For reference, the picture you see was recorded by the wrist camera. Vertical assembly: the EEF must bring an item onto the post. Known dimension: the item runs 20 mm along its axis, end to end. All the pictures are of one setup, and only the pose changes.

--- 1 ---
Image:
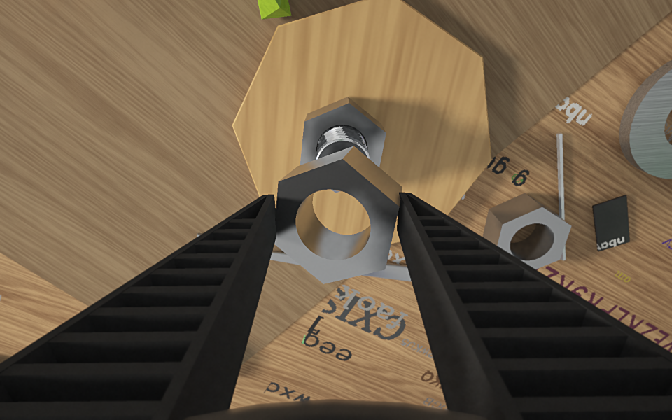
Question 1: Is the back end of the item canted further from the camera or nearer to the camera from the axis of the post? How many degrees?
Nearer, 5 degrees
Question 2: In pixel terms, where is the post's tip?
(342, 166)
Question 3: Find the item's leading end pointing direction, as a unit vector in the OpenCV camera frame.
[0.21, -0.35, 0.91]

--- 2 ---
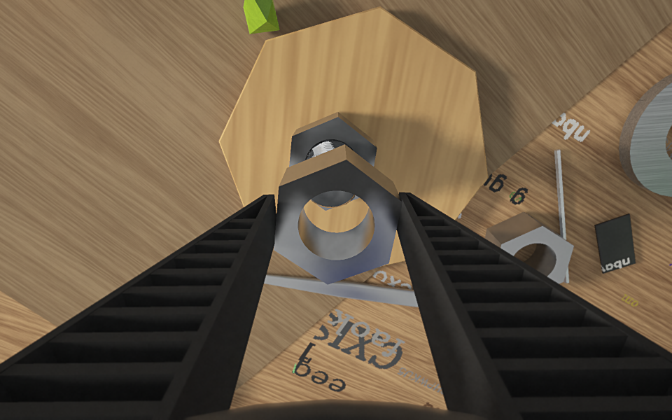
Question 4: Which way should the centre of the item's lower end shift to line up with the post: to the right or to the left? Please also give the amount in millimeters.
Left, 2.3 mm
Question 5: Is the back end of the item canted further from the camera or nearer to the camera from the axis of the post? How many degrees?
Further, 2 degrees
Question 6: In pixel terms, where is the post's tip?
(330, 181)
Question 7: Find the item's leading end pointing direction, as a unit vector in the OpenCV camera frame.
[0.00, -0.39, 0.92]

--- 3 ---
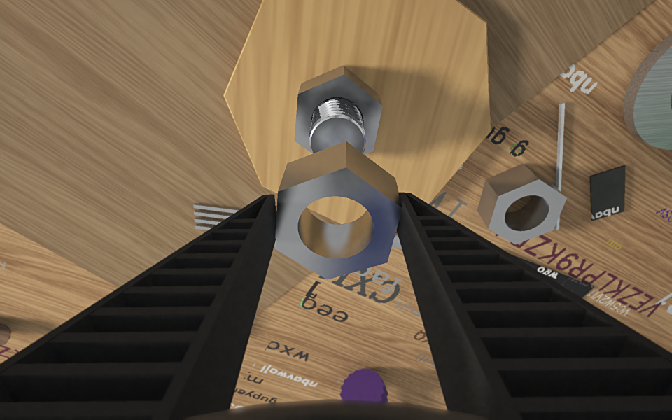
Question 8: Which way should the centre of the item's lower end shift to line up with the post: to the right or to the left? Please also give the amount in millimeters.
Right, 0.2 mm
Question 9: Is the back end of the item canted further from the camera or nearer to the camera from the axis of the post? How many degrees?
0 degrees
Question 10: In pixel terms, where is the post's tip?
(337, 143)
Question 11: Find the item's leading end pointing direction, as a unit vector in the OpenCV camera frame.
[0.03, -0.54, 0.84]

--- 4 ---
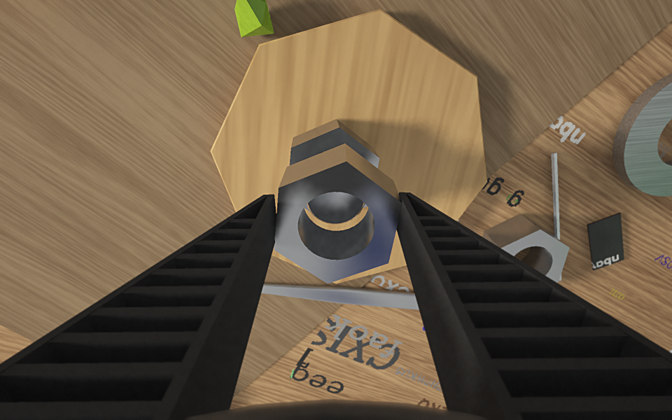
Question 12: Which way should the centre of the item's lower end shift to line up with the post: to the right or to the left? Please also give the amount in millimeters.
Right, 0.1 mm
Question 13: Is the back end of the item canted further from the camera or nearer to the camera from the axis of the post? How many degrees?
Further, 1 degree
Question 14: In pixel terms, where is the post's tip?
(335, 197)
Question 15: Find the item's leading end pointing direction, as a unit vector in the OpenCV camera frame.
[0.00, -0.43, 0.90]

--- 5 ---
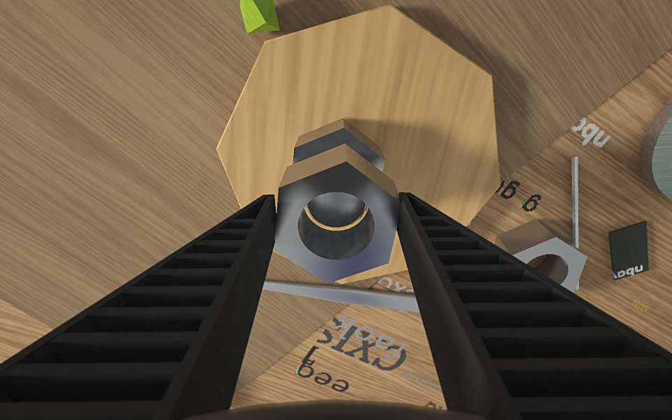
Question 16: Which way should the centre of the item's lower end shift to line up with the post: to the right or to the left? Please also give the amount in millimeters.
0.0 mm
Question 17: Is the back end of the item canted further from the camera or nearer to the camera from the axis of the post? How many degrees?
0 degrees
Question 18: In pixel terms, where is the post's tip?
(336, 201)
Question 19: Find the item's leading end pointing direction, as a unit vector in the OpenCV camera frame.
[0.00, -0.43, 0.90]

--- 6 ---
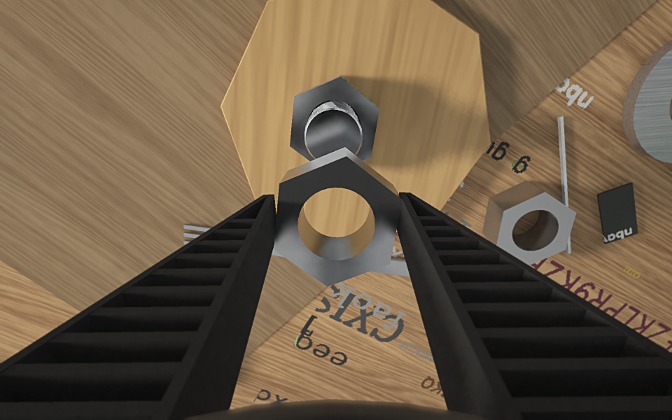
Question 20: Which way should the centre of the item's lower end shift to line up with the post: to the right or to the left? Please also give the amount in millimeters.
Left, 1.3 mm
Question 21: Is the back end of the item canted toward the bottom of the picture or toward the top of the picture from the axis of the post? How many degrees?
Up, 4 degrees
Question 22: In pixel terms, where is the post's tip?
(333, 138)
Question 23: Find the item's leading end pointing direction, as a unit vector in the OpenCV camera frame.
[0.00, -0.30, 0.95]

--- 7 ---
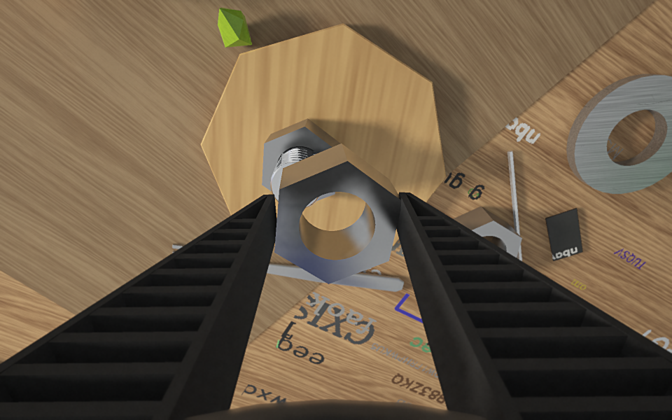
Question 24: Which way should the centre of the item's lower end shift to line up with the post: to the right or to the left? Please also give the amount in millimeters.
Left, 15.9 mm
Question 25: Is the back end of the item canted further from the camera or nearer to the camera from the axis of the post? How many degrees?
Nearer, 1 degree
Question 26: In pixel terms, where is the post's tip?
(295, 187)
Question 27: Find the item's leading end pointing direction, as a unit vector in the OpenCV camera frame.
[-0.08, -0.42, 0.90]

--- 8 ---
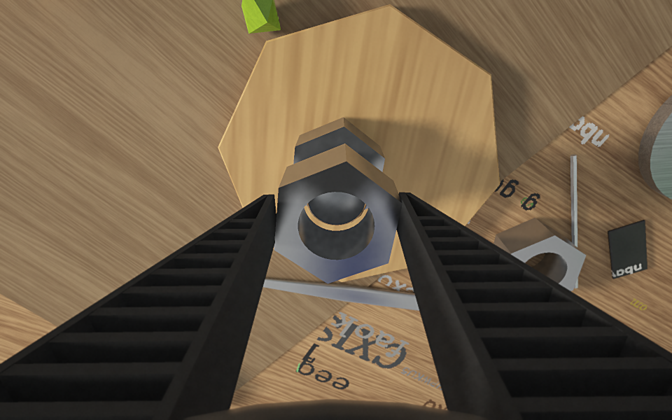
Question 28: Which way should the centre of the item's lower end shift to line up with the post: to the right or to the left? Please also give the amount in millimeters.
Right, 0.1 mm
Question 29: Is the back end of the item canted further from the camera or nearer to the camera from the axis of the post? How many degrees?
0 degrees
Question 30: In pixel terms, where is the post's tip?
(336, 199)
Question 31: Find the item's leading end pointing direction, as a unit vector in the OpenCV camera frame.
[0.00, -0.43, 0.90]
